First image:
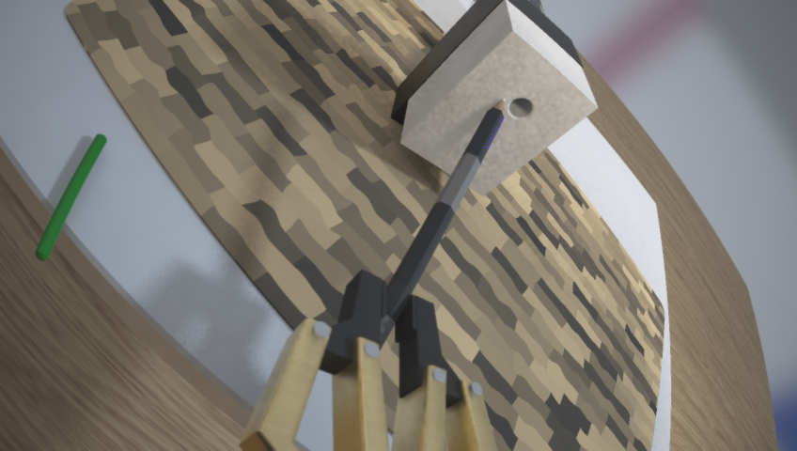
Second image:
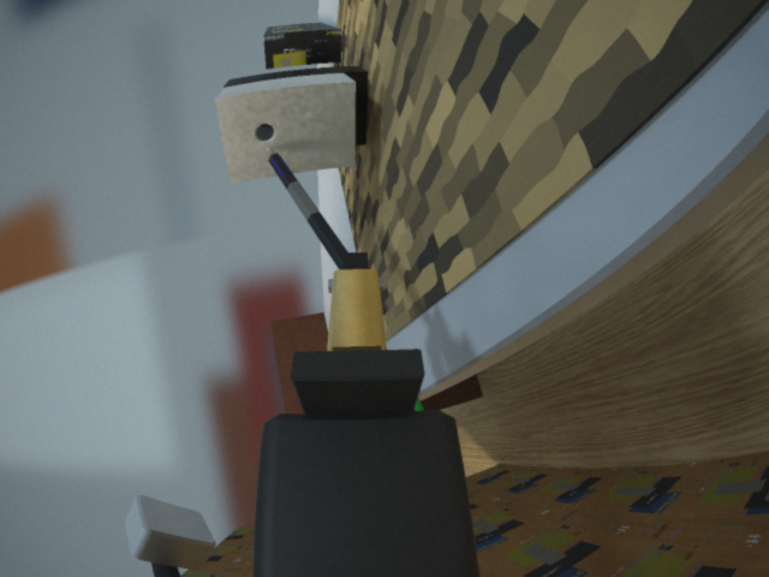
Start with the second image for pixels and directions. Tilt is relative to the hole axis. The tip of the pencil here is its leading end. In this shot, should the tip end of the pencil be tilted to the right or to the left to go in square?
It should be tilted to the right.
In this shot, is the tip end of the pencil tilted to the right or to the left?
It's tilted to the left.
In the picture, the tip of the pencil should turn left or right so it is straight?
right
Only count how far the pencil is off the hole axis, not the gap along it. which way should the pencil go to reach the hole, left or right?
left
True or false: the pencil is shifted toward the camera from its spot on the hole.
False
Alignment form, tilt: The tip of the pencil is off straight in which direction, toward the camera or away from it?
The tip is off straight by 10° toward the camera.
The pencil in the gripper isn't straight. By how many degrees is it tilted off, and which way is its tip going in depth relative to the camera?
10°, tip toward the camera
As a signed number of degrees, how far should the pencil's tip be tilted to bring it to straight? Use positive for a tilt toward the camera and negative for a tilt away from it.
-10°
